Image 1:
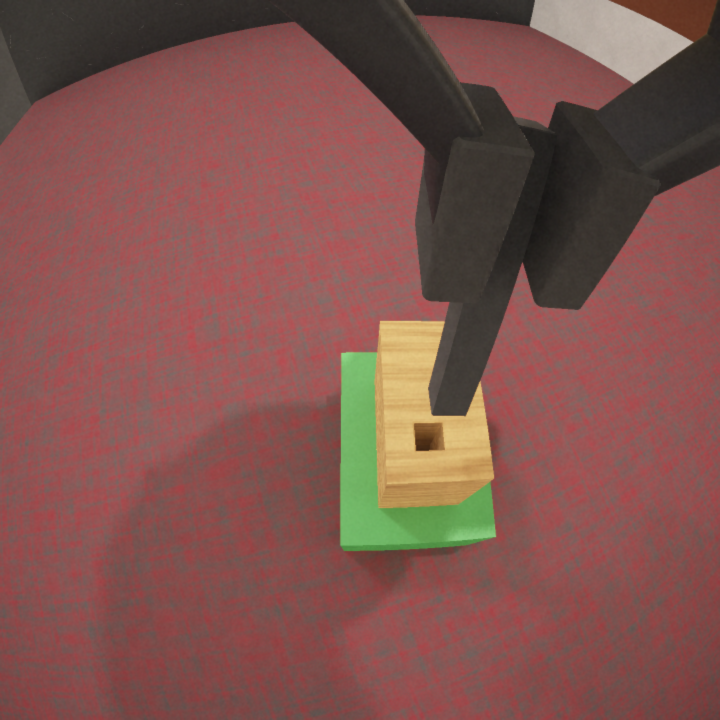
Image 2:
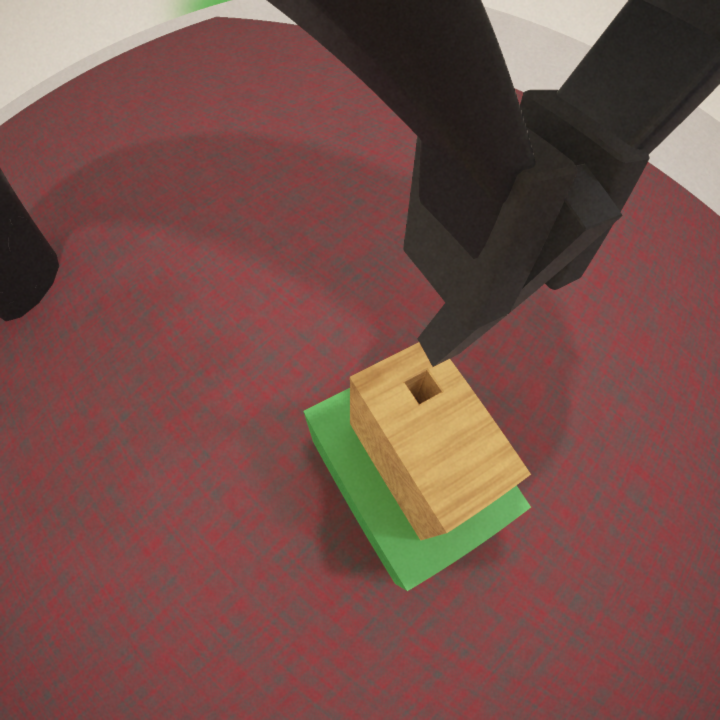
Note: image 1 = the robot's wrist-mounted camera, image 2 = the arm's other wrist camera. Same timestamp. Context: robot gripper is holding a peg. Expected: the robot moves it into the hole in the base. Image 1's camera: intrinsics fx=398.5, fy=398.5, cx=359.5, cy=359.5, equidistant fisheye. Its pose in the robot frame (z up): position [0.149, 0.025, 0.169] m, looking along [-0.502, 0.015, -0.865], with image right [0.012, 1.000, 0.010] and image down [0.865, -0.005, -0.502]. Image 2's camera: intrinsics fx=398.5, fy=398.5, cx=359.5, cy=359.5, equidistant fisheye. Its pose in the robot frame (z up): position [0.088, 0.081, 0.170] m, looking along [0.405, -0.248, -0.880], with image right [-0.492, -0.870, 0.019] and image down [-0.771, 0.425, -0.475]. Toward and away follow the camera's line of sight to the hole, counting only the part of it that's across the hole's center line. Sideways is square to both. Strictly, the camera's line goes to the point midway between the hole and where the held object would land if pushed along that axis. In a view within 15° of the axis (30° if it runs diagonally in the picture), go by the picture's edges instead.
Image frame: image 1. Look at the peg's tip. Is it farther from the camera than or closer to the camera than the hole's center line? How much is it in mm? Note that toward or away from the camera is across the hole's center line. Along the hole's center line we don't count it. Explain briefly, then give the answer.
Image 1: lower end at (446, 402), hole at (429, 436)
Image 2: lower end at (438, 346), hole at (423, 386)
Let g be the gap along the axis, d the offset away from image 1's camera, and s the offset to the right in image 1
s ≈ 0.0 mm
In image 1 it looks 7.6 mm out along the axis: 0.37 g + 0.93 d = 7.6
In image 2 it looks 9.3 mm out along the axis: 0.45 g - 0.83 d - 0.34 s = 9.3
Solving: g = 20.6 mm, d = 0.0 mm
So: 0.0 mm

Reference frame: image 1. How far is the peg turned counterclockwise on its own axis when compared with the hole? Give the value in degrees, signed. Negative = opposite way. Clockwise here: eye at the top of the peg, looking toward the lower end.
-2

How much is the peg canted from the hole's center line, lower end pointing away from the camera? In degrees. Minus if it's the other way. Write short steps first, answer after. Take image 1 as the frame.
If it were straight, the peg would be seen about 27° from end-on
It's seen about 41° from end-on
Its top leans 41 - 27 = 14° farther from the camera, so its lower end points closer to the camera
So: -14

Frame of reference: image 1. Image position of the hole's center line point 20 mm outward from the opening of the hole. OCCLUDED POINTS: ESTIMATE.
(445, 403)

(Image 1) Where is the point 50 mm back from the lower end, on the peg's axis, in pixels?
(515, 153)

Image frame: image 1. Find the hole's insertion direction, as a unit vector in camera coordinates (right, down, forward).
[-0.01, 0.50, 0.86]

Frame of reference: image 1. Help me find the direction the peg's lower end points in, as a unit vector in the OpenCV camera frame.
[-0.05, 0.70, 0.71]

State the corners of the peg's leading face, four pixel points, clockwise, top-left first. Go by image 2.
(416, 338), (443, 326), (459, 354), (432, 367)

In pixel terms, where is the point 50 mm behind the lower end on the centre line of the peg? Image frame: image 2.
(564, 216)

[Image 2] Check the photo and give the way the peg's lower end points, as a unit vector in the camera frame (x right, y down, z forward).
[-0.11, 0.25, 0.96]

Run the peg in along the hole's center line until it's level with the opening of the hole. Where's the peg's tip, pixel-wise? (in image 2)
(423, 386)

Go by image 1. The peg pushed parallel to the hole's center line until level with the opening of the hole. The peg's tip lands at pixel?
(429, 436)

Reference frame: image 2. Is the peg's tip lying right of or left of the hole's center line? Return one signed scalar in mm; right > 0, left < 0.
0.0
